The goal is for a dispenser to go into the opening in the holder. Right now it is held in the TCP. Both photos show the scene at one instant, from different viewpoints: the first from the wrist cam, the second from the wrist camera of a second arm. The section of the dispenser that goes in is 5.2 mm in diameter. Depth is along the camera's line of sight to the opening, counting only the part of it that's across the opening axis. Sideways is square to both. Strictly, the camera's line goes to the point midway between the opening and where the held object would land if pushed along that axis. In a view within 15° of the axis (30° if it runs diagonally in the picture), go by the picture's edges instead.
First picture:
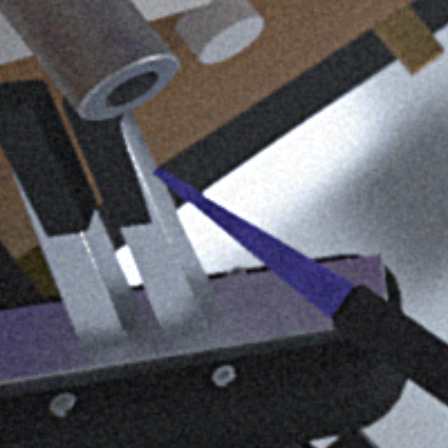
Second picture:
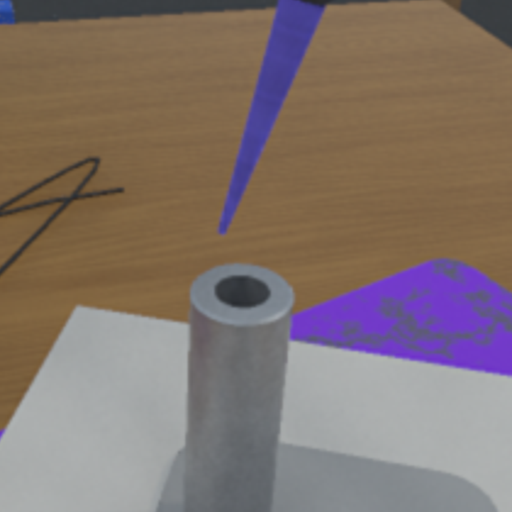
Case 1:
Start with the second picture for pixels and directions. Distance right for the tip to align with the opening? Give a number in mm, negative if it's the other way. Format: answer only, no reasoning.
+3
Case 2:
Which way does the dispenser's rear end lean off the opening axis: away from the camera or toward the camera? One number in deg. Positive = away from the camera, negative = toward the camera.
+6
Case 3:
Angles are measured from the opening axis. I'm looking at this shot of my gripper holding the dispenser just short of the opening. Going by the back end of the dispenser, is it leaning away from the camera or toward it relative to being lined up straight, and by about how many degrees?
Away from the camera, 6°
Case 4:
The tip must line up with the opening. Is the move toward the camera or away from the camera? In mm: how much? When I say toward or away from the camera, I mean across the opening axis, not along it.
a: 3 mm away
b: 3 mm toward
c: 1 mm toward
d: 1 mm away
a
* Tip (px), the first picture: (155, 170)
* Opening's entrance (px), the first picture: (132, 89)
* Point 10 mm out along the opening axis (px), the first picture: (177, 146)
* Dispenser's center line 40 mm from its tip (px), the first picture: (402, 343)
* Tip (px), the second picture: (221, 232)
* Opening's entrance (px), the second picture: (242, 291)
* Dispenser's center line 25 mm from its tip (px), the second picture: (288, 42)
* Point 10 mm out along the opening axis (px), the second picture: (246, 226)
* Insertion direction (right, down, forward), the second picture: [-0.04, 0.84, 0.54]
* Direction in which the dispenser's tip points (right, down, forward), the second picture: [-0.30, 0.84, 0.45]
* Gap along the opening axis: 11 mm
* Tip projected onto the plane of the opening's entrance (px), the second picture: (218, 302)
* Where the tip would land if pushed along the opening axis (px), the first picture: (108, 109)
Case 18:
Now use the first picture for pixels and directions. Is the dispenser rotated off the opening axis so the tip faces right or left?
Left
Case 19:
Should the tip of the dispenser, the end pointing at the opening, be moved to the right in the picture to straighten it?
Yes
